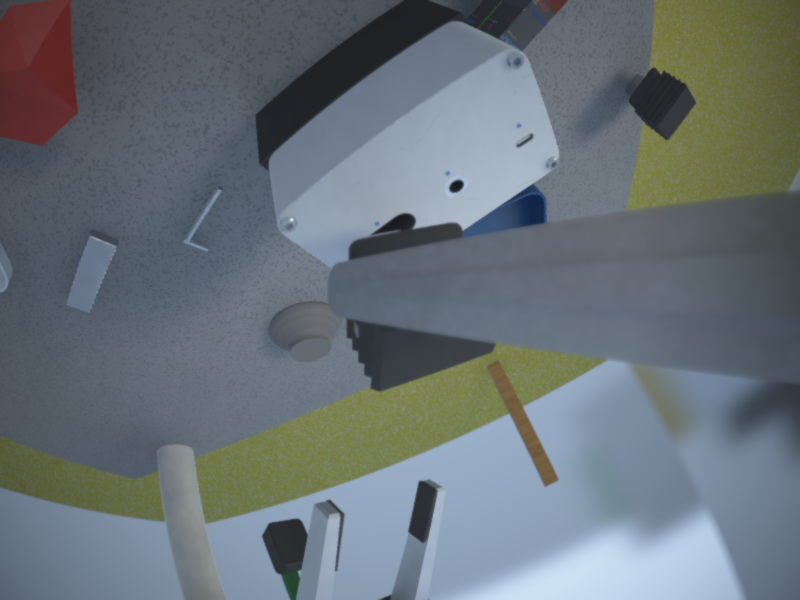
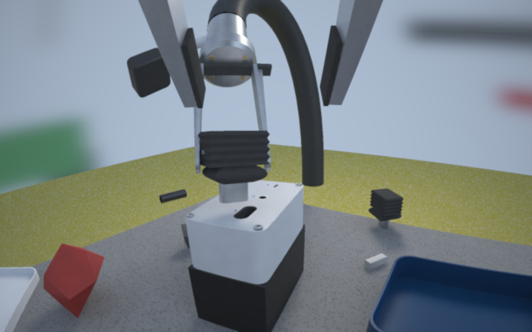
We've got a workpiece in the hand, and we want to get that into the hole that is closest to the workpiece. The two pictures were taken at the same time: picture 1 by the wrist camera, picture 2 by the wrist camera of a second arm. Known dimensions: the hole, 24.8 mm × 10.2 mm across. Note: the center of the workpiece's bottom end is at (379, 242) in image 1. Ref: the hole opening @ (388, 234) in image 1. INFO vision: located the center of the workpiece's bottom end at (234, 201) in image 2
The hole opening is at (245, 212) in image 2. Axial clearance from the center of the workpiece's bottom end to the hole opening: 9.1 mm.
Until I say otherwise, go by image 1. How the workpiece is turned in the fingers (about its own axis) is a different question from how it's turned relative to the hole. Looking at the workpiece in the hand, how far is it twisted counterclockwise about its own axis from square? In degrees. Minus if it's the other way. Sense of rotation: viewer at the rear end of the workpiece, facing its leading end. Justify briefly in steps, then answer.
Across its leading end, its midline runs from (352, 248) to (405, 237)
Square in the fingers, that would run from (354, 240) to (403, 244)
So it's rolled about 18° counterclockwise
=> 18

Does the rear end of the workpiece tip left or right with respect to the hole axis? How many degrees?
Right, 7°

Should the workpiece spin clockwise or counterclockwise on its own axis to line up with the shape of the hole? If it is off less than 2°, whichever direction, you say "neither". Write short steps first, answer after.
Across its leading end, its midline runs from (352, 248) to (405, 237)
Matched to the hole, that would run from (358, 261) to (400, 223)
So it's rolled about 40° clockwise
=> Counterclockwise

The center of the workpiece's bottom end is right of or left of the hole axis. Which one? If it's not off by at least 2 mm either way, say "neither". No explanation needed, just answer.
Left

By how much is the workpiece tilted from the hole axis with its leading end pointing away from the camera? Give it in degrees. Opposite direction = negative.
4

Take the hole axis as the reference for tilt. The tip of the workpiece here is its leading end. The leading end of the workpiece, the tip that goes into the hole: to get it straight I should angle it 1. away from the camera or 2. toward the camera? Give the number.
2

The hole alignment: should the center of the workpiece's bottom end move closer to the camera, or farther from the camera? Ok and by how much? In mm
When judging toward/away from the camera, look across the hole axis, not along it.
Farther, 7.3 mm

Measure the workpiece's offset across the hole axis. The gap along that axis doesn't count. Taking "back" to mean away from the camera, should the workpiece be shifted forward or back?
back
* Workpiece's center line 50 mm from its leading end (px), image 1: (441, 334)
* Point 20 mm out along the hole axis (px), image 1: (404, 267)
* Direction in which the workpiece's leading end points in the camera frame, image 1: [-0.42, -0.66, 0.62]
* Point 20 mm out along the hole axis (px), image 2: (244, 188)
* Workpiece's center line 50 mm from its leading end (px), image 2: (232, 136)
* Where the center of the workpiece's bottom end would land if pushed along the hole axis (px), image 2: (234, 211)
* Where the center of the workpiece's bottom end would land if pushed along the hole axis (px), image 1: (373, 227)

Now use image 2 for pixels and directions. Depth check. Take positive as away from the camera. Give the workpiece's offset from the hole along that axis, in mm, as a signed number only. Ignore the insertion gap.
+1.7

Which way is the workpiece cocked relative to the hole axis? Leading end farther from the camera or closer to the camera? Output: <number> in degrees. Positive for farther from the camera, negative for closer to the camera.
-8
